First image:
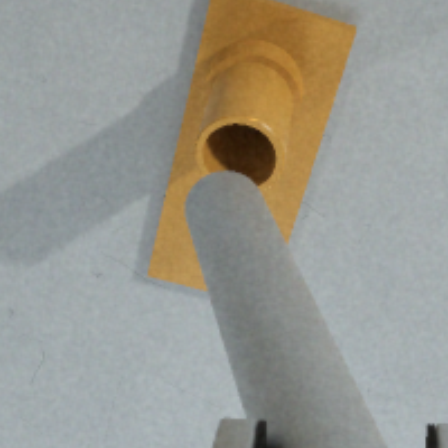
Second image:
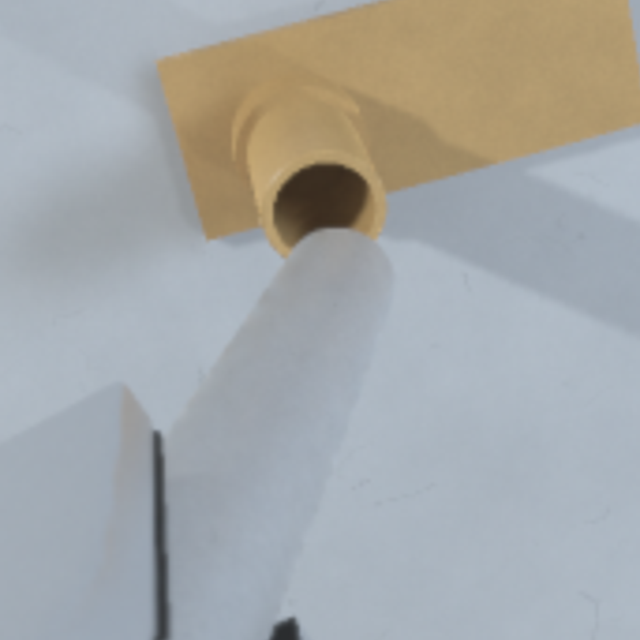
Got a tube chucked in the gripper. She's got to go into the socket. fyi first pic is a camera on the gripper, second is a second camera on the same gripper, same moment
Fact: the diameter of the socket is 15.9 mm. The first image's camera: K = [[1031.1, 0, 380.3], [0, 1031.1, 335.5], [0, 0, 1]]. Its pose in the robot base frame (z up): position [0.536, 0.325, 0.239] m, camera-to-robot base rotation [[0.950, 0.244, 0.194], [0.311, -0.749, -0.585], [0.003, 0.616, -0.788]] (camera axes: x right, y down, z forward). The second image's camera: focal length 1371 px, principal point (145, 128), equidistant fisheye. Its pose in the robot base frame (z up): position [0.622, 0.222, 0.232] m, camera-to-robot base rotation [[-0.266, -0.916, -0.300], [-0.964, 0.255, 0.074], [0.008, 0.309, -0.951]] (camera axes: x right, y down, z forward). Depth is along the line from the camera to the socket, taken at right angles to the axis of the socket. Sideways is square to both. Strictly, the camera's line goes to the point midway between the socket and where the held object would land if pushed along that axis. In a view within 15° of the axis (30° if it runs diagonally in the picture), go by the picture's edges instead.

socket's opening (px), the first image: (239, 157)
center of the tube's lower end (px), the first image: (224, 208)
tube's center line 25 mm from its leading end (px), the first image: (244, 259)
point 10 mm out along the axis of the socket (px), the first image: (234, 180)
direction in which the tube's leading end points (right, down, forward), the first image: [-0.27, -0.46, 0.84]
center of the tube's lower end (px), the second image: (338, 283)
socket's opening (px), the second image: (324, 211)
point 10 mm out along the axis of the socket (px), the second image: (333, 236)
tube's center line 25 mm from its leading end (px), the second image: (309, 340)
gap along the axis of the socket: 24.0 mm
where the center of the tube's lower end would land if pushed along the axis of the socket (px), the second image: (316, 218)
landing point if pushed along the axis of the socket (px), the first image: (237, 150)

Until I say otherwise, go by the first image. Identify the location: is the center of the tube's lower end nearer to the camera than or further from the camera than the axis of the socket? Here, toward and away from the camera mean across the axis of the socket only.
nearer

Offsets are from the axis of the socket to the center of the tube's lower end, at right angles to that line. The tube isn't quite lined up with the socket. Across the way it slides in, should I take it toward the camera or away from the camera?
away

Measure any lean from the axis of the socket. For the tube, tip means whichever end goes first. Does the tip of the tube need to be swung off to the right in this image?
Yes.

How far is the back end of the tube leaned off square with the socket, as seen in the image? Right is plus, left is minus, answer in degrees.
12°

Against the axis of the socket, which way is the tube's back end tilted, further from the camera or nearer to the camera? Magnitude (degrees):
13° nearer

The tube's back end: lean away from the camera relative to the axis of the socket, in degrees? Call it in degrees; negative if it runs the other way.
-13
